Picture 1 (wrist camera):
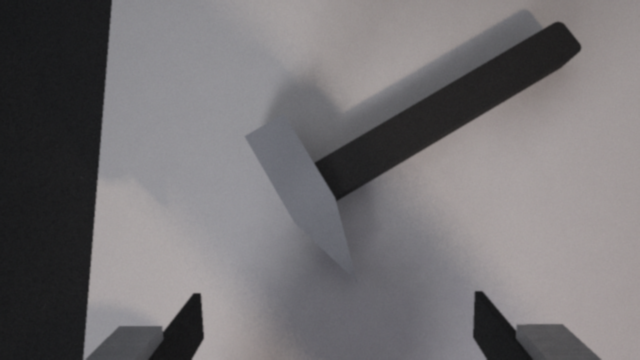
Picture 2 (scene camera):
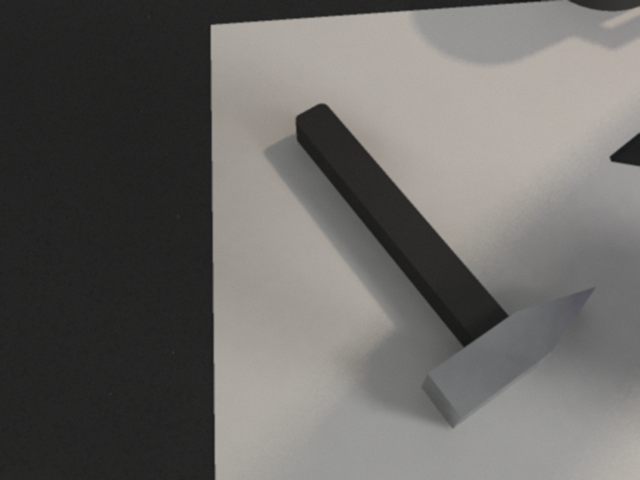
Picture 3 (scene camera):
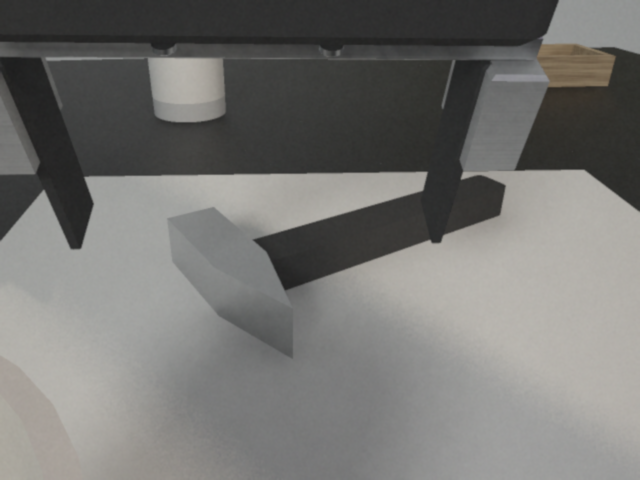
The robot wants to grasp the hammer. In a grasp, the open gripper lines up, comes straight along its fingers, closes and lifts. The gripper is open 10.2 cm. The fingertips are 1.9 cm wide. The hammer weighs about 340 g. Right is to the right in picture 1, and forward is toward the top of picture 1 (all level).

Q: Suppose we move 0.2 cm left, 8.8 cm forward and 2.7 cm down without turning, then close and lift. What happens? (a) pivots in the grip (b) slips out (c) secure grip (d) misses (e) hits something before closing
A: d

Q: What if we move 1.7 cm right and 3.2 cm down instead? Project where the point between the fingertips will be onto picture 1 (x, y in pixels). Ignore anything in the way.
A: (373, 305)

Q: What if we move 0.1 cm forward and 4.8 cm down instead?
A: (336, 300)

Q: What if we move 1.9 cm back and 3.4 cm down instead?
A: (336, 350)

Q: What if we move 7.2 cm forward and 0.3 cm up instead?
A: (335, 130)

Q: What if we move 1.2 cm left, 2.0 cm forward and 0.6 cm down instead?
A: (306, 261)
